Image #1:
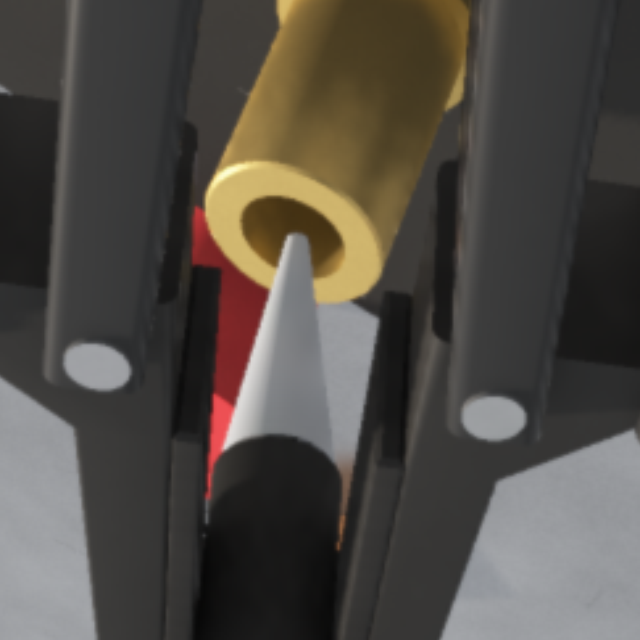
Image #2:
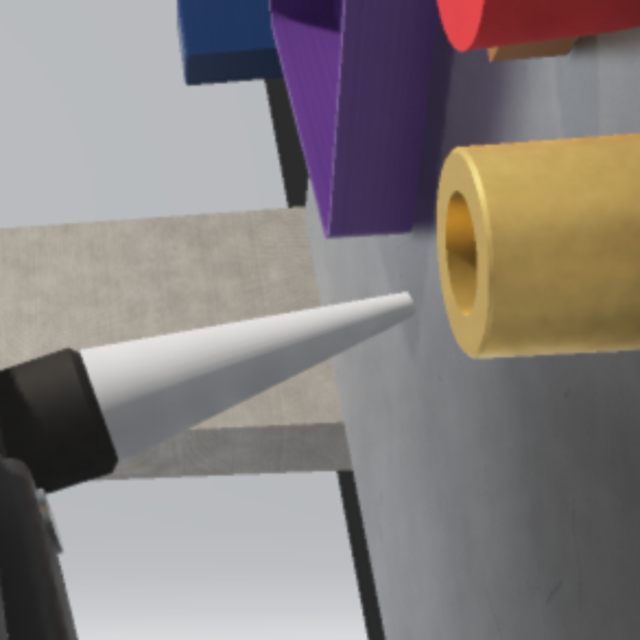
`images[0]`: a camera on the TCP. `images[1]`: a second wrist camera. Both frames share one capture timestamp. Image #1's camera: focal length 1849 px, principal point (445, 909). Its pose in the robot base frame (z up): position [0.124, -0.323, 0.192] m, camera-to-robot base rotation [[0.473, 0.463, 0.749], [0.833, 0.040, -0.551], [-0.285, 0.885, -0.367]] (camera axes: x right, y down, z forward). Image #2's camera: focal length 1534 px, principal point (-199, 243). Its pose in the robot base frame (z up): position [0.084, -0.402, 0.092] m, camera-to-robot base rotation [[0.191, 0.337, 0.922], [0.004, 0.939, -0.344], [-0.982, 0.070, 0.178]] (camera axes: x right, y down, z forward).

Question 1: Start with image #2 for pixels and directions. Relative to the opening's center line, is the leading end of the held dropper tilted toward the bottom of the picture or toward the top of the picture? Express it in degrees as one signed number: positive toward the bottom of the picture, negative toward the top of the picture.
-15
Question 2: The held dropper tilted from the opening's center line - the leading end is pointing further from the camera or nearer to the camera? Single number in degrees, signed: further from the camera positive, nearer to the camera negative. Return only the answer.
1
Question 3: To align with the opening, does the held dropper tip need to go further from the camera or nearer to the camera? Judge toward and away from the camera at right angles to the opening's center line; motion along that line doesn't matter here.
Further
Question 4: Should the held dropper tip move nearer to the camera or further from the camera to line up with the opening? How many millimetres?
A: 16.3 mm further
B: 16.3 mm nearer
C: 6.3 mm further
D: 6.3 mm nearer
C
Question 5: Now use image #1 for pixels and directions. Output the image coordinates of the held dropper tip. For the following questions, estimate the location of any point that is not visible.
(297, 241)
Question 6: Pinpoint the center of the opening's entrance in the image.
(292, 238)
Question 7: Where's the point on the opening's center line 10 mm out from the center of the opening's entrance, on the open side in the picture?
(263, 307)
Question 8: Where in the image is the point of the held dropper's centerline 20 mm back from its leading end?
(285, 388)
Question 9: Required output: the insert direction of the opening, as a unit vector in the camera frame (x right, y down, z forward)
[0.29, -0.89, 0.37]
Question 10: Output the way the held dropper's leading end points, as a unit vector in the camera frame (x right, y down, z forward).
[0.03, -0.90, 0.44]
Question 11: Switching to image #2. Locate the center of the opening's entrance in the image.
(460, 253)
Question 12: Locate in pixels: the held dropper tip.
(411, 303)
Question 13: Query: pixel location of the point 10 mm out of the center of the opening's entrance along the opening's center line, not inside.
(354, 260)
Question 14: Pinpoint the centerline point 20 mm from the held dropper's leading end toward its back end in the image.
(206, 371)
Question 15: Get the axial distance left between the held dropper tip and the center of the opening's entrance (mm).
6.3
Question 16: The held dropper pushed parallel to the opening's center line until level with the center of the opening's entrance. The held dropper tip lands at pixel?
(481, 299)
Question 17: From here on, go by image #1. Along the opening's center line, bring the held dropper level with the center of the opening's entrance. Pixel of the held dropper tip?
(316, 197)
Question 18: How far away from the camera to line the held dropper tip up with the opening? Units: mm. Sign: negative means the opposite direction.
7.7
